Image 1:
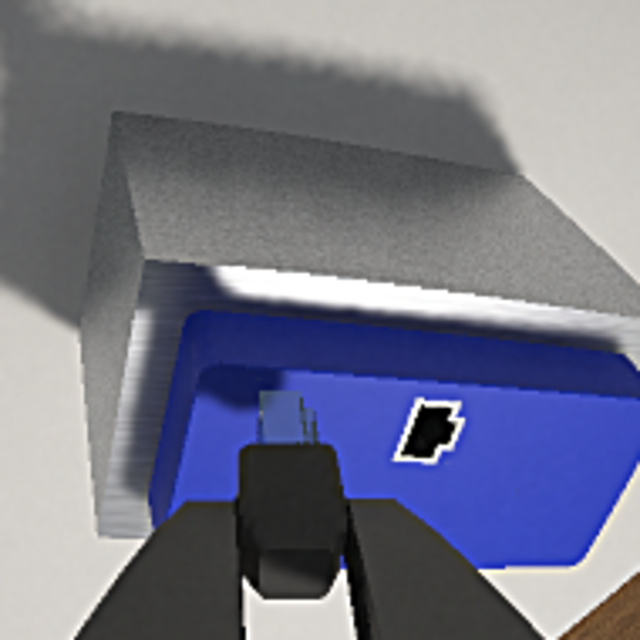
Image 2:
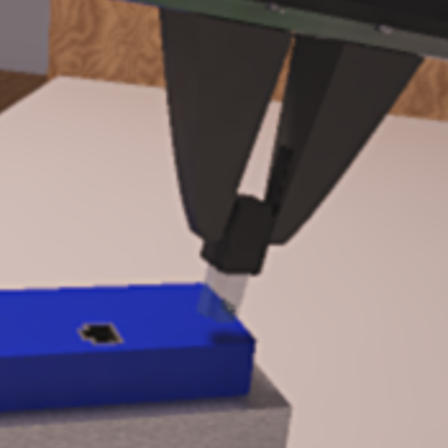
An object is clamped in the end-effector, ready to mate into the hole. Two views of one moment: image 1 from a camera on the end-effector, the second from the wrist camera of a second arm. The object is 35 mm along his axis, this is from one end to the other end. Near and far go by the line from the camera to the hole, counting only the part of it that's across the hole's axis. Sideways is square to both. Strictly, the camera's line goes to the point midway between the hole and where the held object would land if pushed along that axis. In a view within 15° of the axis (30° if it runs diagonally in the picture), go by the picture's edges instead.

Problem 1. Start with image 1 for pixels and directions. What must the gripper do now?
Tilt the object's tail end 7.3 degrees to the right and 5.2 degrees further from the camera, pivoting on its tip. Turn it 10.8 degrees clockwise, as seen from its tail end. Shift the object 22.3 mm to the right and 23.8 mm further from the camera. Then push it straight in.
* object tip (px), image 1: (278, 419)
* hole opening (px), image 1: (426, 432)
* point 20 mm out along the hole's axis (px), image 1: (465, 505)
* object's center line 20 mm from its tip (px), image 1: (287, 501)
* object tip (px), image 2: (216, 314)
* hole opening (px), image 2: (102, 333)
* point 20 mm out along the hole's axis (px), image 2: (106, 269)
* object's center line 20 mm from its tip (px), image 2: (234, 249)
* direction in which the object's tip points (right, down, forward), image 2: [-0.22, 0.88, 0.42]
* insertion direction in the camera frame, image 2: [-0.07, 0.88, 0.47]
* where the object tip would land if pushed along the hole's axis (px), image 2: (213, 337)
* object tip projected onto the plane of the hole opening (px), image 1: (269, 393)
